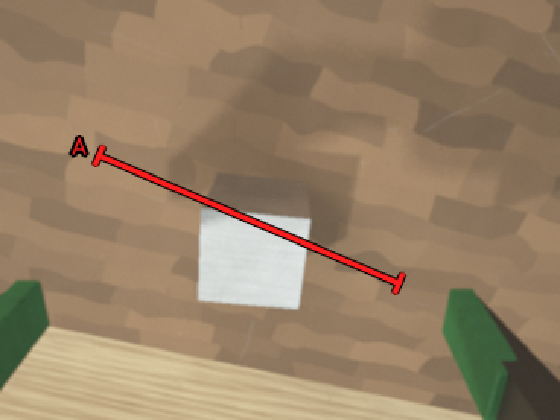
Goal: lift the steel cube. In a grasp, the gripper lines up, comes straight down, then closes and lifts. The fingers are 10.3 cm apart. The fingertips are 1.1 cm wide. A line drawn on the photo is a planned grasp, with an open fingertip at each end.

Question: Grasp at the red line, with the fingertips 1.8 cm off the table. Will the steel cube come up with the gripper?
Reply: Yes.
